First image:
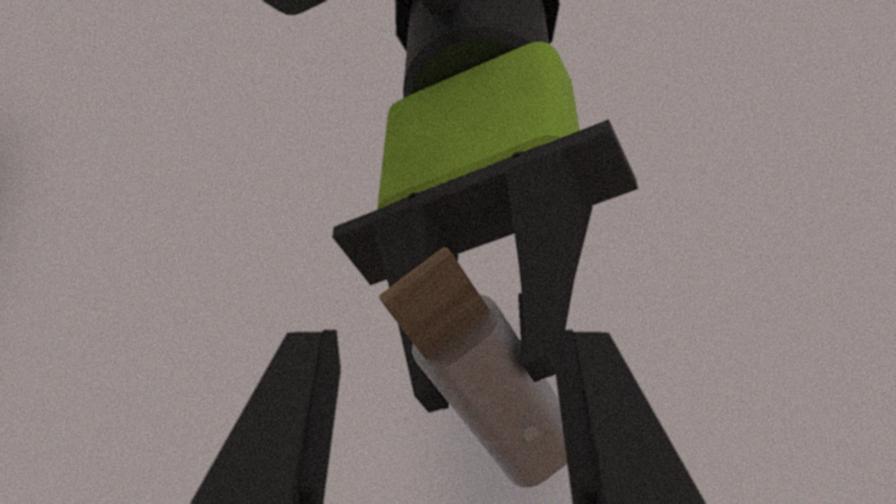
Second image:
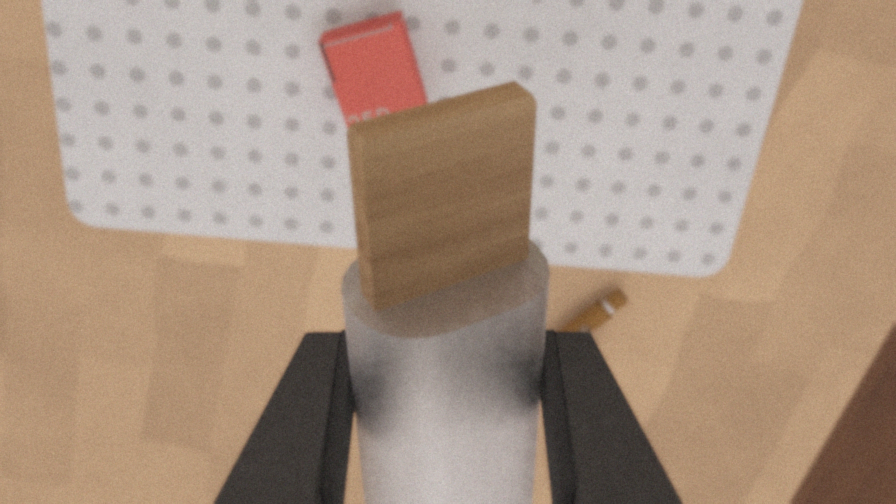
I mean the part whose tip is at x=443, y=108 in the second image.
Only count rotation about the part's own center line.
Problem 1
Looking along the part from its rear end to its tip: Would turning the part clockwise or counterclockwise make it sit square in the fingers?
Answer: Counterclockwise
